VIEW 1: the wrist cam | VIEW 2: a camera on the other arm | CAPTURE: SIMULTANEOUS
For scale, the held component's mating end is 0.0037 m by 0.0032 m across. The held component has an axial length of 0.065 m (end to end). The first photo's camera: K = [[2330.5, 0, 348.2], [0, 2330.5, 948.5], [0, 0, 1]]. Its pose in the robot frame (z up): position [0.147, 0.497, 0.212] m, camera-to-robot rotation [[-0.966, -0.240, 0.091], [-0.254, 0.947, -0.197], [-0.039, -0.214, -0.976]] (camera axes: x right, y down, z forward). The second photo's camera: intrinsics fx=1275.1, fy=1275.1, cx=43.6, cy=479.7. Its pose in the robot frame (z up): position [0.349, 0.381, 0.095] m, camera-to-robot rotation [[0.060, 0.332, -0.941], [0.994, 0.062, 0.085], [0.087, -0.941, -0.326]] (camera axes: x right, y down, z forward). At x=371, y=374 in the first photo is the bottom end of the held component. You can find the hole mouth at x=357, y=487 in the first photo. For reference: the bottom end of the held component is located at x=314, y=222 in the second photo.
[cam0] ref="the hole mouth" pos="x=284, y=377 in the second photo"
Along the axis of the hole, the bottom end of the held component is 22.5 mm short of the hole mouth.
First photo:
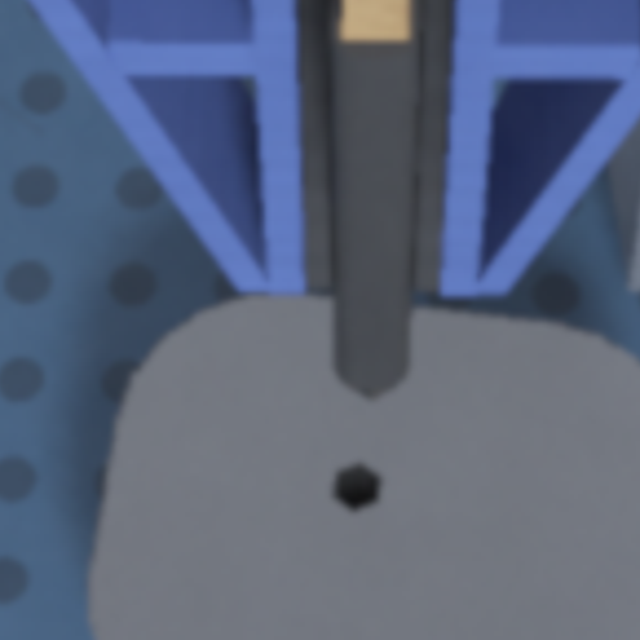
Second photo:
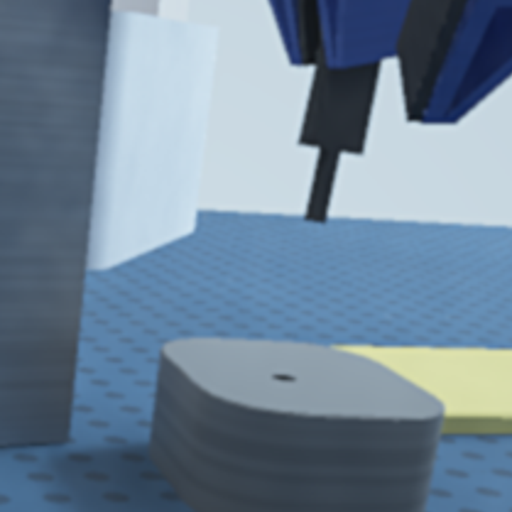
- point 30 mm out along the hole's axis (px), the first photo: x=339, y=288
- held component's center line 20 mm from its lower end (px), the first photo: x=373, y=241
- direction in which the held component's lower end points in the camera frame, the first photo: [0.01, 0.13, 0.99]
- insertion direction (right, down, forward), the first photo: [0.04, 0.21, 0.98]
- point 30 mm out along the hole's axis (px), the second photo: x=316, y=168
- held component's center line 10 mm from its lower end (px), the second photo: x=330, y=150
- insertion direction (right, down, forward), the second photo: [-0.09, 0.94, 0.33]
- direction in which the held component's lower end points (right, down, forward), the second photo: [-0.16, 0.95, 0.27]
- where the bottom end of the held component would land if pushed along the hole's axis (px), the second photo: x=290, y=374
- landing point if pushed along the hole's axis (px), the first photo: x=380, y=512

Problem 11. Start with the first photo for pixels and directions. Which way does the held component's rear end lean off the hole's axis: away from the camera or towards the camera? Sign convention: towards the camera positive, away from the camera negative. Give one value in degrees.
+5

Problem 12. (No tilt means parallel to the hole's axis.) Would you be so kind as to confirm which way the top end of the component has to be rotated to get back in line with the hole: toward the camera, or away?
Away

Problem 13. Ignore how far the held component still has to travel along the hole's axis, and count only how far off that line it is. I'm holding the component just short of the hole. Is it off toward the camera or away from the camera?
It's off toward the camera.

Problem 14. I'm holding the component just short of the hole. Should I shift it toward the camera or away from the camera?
I should shift it away from the camera.
